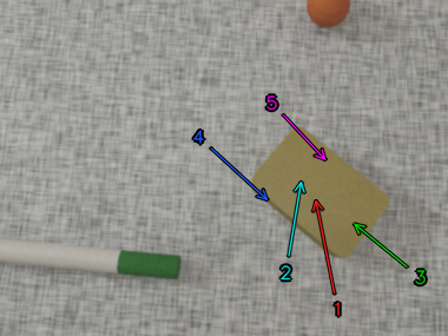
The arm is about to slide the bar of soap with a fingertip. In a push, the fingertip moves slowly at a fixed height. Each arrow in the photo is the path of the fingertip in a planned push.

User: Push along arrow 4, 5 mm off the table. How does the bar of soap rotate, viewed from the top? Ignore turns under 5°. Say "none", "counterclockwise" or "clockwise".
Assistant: counterclockwise
